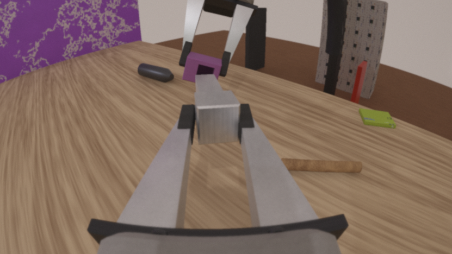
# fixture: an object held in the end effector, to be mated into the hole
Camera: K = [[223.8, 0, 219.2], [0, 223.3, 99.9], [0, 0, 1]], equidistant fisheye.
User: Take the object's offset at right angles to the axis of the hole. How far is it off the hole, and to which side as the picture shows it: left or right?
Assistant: 1.9 mm to the right

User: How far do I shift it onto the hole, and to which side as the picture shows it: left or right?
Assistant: 1.9 mm to the left

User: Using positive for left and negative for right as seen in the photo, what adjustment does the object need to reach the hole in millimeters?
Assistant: +1.9 mm

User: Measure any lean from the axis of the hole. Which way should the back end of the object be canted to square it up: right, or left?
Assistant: It should be canted left.

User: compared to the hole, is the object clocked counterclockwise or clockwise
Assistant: counterclockwise

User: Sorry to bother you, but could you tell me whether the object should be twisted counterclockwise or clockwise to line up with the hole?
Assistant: Clockwise

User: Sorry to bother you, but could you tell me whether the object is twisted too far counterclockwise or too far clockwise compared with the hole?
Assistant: Counterclockwise

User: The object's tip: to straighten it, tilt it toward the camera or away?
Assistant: Toward, by 5.6°.

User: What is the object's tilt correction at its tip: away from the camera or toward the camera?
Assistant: The tip needs 5.6° toward the camera.

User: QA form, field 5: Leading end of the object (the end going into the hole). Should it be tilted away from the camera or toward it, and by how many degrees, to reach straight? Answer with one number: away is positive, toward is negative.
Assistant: -5.6°
